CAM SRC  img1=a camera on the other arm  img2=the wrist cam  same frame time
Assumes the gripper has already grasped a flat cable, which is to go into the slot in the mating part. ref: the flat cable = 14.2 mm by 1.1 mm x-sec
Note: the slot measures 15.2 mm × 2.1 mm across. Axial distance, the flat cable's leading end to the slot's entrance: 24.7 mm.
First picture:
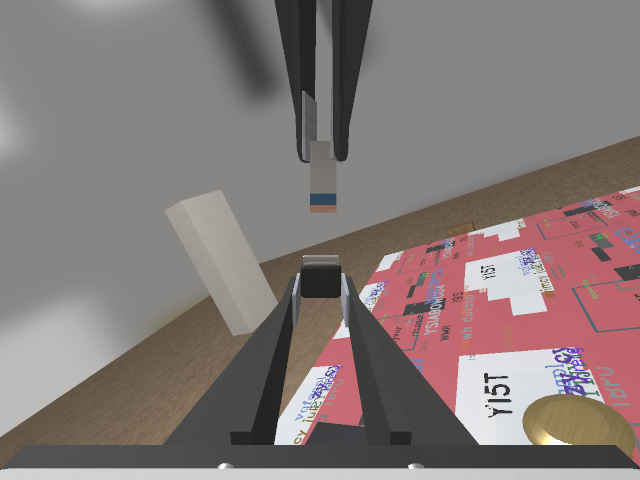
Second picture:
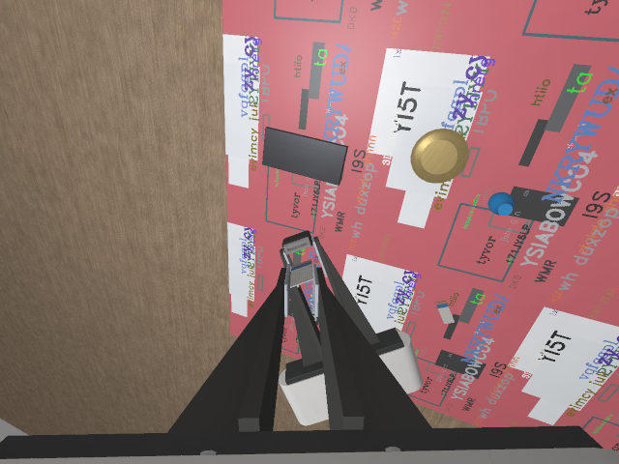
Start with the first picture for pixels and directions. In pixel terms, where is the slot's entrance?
[320, 255]
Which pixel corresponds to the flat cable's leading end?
[323, 212]
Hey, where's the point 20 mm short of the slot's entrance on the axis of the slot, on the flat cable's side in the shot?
[320, 220]
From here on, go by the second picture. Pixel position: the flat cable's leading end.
[301, 263]
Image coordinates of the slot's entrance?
[297, 246]
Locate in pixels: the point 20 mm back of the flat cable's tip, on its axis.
[301, 273]
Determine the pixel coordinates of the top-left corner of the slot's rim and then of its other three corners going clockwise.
[287, 248], [306, 242], [307, 244], [288, 251]
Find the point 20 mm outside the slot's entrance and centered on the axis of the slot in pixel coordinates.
[296, 253]
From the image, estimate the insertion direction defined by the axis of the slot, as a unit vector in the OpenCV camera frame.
[-0.03, -0.24, 0.97]
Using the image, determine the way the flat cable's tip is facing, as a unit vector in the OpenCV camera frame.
[-0.03, -0.24, 0.97]
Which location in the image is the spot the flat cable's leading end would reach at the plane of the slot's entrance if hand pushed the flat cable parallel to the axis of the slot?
[301, 253]
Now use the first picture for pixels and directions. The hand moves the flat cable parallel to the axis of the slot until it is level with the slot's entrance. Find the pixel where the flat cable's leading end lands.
[323, 257]
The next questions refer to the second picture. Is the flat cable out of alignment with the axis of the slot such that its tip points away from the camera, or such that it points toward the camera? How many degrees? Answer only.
0°
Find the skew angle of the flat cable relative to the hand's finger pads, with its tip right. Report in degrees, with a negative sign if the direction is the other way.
0
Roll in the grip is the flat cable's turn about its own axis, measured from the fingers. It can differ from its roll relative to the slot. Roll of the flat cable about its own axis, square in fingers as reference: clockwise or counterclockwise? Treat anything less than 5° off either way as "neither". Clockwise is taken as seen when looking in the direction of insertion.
Counterclockwise
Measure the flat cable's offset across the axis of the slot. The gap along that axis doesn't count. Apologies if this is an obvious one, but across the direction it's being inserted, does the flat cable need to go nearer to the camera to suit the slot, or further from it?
nearer
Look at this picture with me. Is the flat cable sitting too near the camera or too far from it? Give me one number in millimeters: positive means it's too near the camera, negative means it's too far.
-5.4 mm
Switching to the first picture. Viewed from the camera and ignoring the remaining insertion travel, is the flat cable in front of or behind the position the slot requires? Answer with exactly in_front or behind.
in_front
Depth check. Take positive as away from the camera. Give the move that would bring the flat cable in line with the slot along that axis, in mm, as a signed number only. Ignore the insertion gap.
+6.3
